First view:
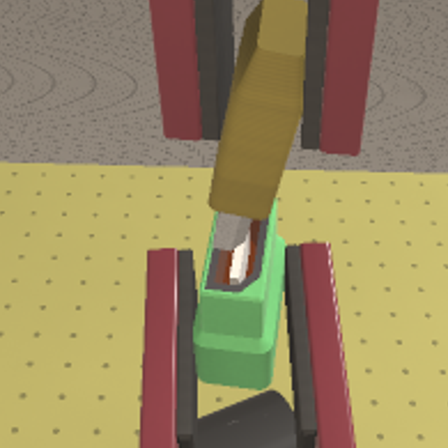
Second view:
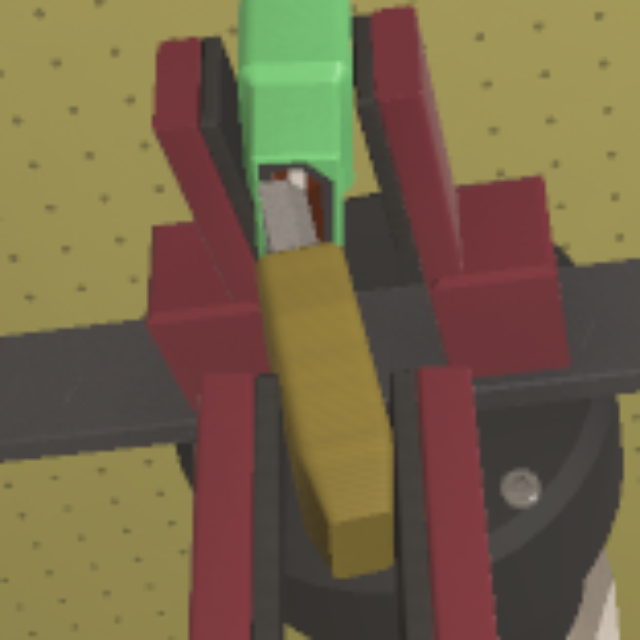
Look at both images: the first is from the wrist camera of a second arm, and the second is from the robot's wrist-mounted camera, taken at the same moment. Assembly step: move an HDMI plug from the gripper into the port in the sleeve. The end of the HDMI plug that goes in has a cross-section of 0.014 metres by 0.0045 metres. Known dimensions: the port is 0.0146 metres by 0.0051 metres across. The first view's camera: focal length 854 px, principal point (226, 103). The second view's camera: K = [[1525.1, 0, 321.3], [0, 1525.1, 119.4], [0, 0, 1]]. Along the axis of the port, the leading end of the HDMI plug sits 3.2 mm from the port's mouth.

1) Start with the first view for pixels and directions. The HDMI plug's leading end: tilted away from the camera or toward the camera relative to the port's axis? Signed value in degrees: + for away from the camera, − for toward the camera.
1

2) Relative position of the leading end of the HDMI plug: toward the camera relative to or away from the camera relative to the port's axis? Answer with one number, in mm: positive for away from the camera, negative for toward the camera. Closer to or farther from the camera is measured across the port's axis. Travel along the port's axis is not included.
3.1

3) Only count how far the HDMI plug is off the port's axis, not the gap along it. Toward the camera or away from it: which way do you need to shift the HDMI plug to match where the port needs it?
Toward

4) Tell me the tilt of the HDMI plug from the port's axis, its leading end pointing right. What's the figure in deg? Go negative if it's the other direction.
-10
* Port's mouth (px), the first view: (239, 242)
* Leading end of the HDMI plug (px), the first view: (233, 211)
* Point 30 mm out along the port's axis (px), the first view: (236, 91)
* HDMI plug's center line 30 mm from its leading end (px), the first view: (273, 60)
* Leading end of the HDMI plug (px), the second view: (285, 223)
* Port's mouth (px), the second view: (298, 216)
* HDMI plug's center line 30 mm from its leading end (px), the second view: (347, 487)
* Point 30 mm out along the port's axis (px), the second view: (301, 478)
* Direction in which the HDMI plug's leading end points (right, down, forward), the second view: [-0.20, -0.72, 0.67]
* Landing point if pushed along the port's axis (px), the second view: (285, 198)
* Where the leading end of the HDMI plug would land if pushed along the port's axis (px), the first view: (233, 225)
